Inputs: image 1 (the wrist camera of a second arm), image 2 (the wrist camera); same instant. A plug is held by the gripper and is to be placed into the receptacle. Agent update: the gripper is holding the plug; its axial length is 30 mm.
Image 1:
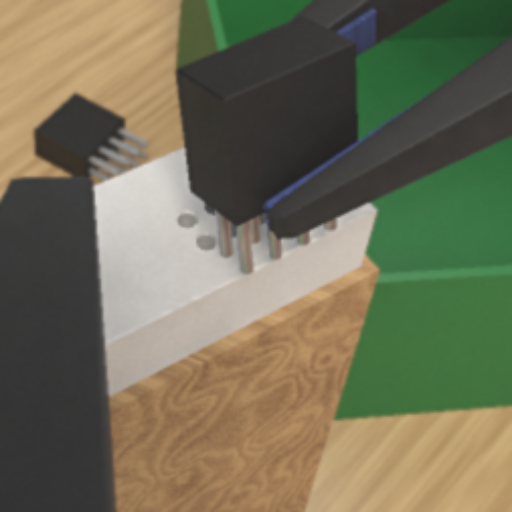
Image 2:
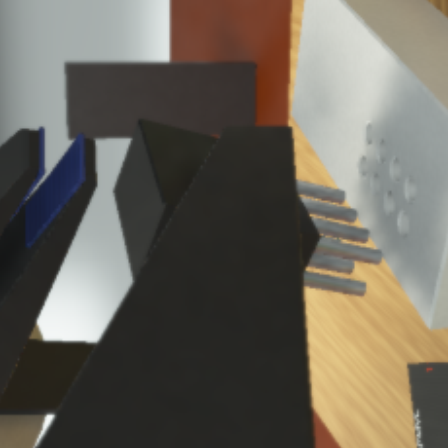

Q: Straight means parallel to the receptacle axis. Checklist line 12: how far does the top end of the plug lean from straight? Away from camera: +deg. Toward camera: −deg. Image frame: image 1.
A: 11°

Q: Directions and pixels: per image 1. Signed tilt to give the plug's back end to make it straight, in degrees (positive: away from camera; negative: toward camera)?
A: -11°

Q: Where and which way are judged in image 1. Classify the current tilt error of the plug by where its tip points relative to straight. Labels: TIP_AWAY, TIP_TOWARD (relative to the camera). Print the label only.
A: TIP_TOWARD

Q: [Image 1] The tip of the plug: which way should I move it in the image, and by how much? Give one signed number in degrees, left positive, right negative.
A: 12°

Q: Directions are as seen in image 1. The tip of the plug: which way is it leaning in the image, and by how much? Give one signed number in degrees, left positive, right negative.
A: -12°

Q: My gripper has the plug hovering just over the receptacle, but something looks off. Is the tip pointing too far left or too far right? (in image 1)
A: Too far right.

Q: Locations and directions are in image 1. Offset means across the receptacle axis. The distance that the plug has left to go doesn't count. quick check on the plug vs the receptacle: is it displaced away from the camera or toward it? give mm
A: toward the camera, 7.1 mm

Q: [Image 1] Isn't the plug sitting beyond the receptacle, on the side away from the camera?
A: No

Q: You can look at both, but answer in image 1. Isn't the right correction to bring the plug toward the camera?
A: No

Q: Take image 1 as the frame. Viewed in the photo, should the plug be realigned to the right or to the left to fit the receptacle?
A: Left
